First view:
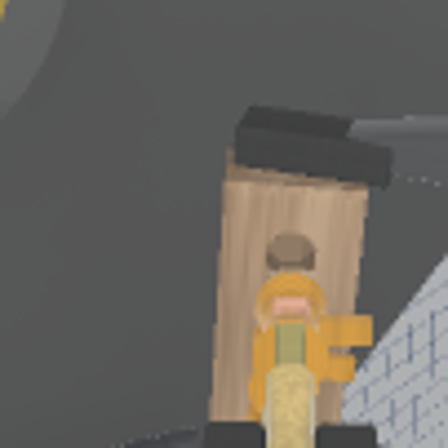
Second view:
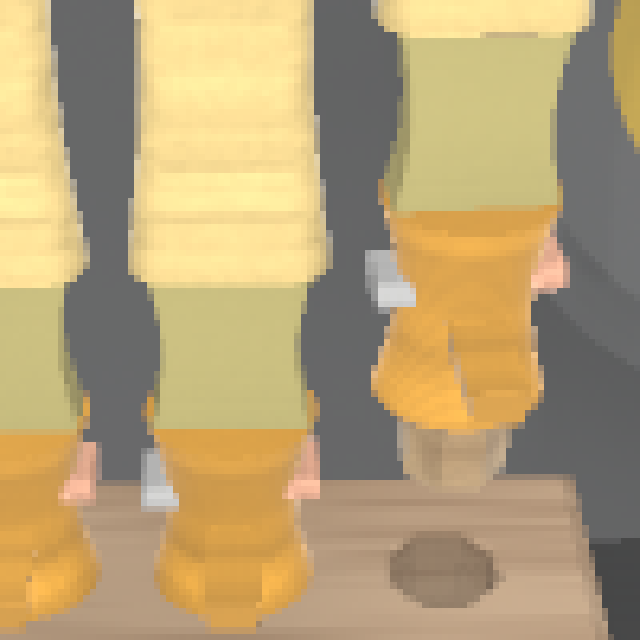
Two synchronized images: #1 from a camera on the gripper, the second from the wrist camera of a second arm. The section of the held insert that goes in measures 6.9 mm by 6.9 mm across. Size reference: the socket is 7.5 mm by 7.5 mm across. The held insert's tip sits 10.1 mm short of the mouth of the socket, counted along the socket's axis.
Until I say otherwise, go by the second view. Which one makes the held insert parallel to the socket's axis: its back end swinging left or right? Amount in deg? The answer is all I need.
0°
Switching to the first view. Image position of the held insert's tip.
x=290, y=287
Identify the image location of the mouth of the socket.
x=291, y=257
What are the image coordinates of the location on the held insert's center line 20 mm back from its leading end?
x=290, y=355
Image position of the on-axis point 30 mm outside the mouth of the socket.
x=290, y=353
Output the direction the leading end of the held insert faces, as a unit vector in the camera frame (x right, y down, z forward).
[0.03, -0.45, 0.89]
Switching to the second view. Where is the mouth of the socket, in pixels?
x=443, y=566
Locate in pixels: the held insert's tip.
x=450, y=457
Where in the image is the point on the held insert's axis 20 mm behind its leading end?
x=471, y=204
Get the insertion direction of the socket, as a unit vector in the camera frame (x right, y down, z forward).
[0.04, 0.81, 0.58]
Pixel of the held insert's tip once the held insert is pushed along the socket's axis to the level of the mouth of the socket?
x=440, y=566
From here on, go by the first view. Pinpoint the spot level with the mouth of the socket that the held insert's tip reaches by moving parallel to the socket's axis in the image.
x=291, y=258
